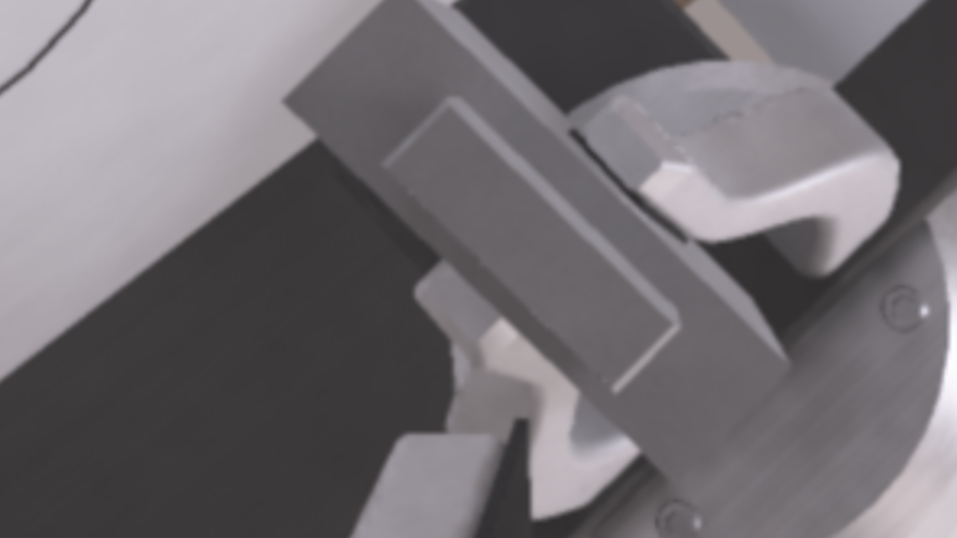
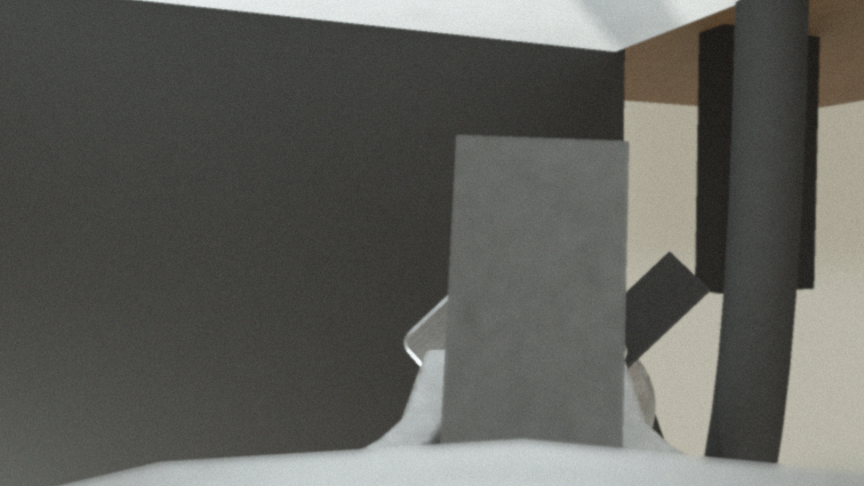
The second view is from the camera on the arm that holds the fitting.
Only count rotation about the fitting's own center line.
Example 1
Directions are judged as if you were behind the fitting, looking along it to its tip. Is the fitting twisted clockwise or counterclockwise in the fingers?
Clockwise
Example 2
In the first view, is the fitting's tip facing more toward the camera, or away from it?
Toward
